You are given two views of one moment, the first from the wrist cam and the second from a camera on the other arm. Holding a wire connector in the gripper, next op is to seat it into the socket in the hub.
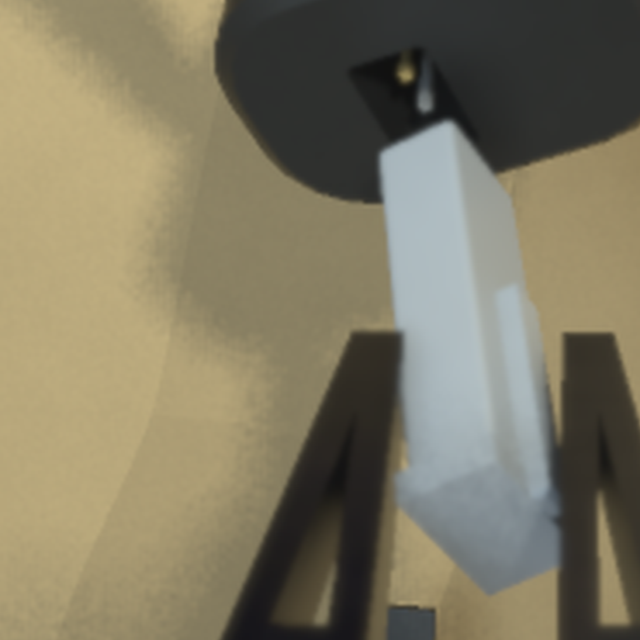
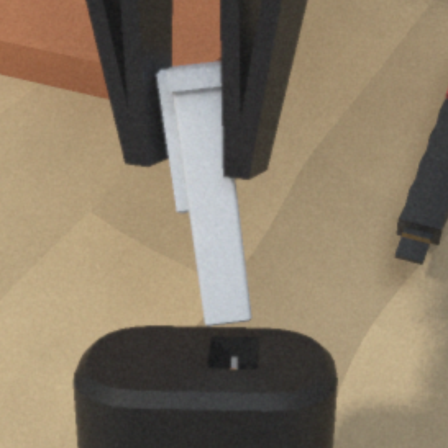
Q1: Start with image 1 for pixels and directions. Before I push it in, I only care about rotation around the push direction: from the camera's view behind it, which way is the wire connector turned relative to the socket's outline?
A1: Counterclockwise

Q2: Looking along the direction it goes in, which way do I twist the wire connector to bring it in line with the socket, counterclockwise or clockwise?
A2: Twist it 4.1° clockwise.

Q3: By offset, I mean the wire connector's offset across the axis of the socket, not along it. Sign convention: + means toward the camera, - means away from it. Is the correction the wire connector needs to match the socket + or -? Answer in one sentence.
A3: The correction is +.

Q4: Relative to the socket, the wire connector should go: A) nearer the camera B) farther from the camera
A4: A

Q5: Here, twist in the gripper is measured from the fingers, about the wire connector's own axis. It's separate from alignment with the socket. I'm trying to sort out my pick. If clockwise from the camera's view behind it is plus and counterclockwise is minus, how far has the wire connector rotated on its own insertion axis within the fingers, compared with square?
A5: -27.0°

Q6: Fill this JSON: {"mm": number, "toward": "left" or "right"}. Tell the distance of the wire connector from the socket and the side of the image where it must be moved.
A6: {"mm": 2.6, "toward": "left"}

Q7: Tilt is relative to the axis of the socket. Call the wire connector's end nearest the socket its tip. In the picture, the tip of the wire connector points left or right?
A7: left
